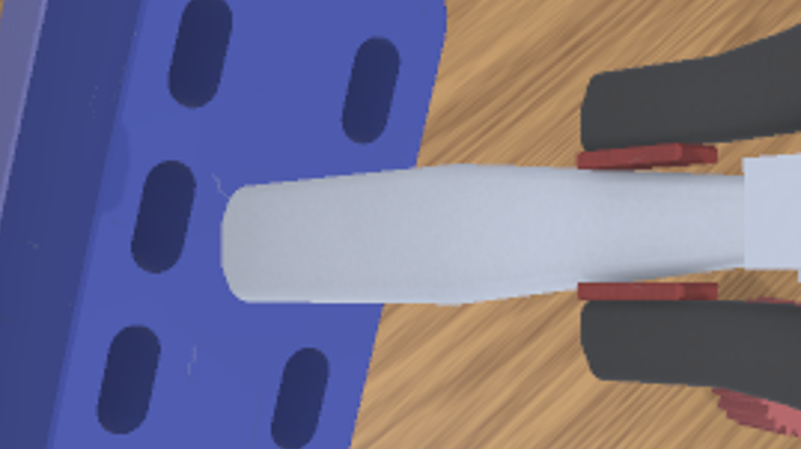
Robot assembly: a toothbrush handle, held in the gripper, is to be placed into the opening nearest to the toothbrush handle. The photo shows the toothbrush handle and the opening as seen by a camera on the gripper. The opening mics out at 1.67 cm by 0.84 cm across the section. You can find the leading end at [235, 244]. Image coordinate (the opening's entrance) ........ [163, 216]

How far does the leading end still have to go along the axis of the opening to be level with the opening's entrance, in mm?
18.0 mm

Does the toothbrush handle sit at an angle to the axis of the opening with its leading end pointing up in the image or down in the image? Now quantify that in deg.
down, 12°

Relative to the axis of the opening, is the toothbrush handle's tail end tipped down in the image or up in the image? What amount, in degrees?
up, 12°

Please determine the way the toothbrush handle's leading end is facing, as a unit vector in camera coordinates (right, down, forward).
[-0.53, 0.00, 0.85]

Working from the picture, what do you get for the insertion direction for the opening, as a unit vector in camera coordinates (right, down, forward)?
[-0.50, -0.21, 0.84]

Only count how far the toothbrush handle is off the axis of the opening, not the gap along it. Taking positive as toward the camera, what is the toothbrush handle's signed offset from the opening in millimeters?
-2.5 mm

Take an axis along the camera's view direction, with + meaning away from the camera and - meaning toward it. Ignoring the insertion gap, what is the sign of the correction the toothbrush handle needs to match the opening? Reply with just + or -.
-

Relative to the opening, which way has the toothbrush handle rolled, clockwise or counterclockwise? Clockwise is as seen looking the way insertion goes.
counterclockwise

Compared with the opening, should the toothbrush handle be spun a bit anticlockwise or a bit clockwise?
clockwise

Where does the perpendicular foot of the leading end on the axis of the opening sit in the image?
[219, 240]

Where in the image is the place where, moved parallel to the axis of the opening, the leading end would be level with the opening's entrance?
[178, 221]

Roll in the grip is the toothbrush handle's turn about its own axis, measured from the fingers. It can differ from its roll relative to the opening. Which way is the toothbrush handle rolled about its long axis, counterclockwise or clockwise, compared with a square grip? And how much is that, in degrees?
0°
